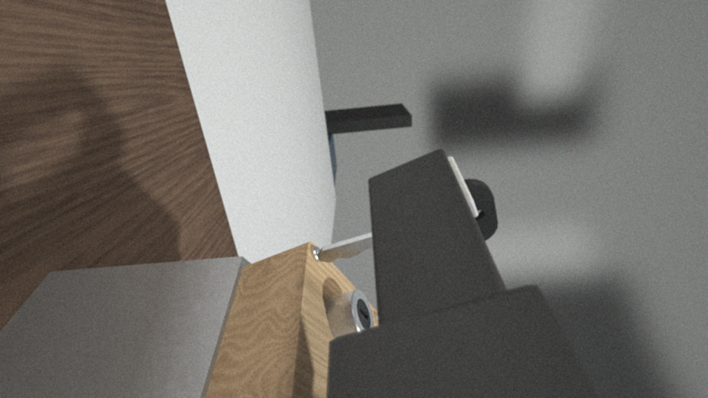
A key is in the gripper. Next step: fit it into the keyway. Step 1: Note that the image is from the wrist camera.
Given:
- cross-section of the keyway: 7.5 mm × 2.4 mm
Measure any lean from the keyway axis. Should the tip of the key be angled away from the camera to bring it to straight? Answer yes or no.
yes
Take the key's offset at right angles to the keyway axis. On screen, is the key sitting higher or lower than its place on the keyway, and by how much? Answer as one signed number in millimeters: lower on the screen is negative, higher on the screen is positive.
+25.0 mm
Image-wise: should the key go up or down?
Down
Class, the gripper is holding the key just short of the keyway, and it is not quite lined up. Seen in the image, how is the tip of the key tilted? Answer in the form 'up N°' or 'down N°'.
up 3°
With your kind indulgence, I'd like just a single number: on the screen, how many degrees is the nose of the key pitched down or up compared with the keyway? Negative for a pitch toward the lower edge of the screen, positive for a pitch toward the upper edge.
+3°
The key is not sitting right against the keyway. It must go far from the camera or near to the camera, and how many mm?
Far from the camera, by 30.0 mm.
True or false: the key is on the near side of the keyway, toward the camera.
True
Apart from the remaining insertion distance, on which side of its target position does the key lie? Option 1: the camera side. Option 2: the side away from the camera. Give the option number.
1
